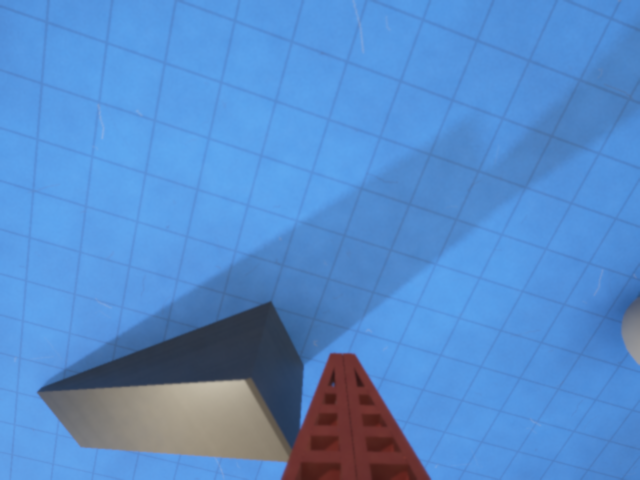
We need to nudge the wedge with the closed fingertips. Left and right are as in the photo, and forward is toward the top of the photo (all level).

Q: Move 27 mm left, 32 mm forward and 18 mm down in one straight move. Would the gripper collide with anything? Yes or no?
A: No
